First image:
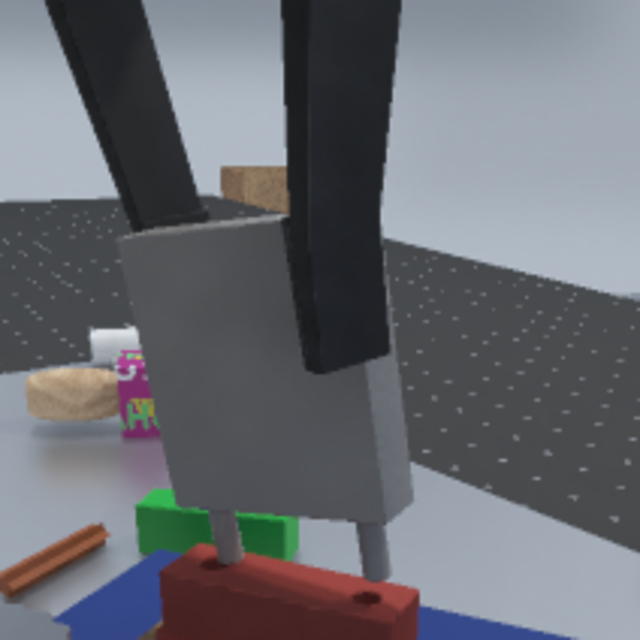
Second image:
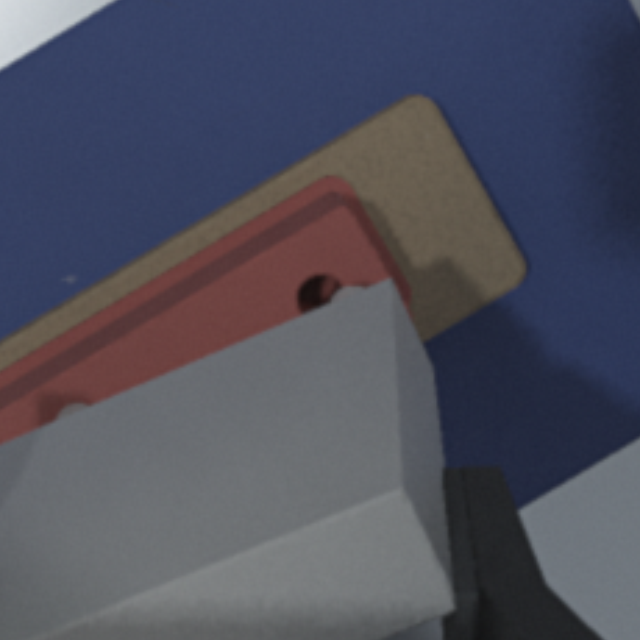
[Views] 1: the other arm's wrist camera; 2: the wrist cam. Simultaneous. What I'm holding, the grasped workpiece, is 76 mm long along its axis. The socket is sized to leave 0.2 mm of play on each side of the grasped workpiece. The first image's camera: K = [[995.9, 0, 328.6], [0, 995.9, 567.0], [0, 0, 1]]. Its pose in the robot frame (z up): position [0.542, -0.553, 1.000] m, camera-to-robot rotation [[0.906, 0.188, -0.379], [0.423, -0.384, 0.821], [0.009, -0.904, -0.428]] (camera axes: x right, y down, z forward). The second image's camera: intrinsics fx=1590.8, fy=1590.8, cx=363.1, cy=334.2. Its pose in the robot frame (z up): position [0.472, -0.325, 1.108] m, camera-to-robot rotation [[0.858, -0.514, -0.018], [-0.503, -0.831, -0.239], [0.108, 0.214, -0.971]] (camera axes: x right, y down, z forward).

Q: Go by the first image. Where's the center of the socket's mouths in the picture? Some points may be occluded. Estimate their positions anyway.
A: (287, 579)

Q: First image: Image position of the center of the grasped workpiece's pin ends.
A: (301, 568)

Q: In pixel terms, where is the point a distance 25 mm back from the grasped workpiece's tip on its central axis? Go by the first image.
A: (283, 465)

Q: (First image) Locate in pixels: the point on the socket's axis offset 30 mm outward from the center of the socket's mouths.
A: (285, 456)

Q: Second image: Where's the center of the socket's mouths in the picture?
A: (193, 376)

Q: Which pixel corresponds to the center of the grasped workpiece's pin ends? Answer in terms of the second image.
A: (215, 366)

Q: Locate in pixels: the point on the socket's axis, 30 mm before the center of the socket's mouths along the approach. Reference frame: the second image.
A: (195, 438)

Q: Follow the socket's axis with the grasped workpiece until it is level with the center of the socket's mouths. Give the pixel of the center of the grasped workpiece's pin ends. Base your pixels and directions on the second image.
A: (214, 360)

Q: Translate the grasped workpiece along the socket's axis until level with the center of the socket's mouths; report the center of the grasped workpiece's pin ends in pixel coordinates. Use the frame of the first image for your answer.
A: (301, 582)

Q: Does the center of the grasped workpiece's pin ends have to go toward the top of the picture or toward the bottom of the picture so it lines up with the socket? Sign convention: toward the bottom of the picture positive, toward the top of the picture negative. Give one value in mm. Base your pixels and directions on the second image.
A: 2.1

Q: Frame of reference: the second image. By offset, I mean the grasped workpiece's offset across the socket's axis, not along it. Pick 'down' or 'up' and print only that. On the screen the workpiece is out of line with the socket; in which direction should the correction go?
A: down

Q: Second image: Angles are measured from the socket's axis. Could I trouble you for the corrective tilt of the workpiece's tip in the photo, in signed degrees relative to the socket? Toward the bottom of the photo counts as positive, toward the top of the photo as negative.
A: +7°

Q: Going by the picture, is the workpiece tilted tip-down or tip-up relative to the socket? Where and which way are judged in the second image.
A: tip-up

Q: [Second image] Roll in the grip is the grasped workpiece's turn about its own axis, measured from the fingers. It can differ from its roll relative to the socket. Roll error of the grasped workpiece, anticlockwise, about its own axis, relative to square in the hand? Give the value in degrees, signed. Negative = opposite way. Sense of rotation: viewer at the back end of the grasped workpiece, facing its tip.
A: 24

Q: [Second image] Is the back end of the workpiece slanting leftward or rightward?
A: It slants leftward.

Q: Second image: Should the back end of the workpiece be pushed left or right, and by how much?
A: Right, 6°

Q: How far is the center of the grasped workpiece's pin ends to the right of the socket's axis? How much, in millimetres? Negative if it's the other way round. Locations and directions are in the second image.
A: 2.8

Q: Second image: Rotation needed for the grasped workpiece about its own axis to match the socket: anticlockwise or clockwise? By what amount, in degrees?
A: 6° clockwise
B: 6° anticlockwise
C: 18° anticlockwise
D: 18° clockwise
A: B

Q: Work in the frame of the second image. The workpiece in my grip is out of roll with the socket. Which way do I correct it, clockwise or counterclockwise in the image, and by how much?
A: Counterclockwise, by 6°.
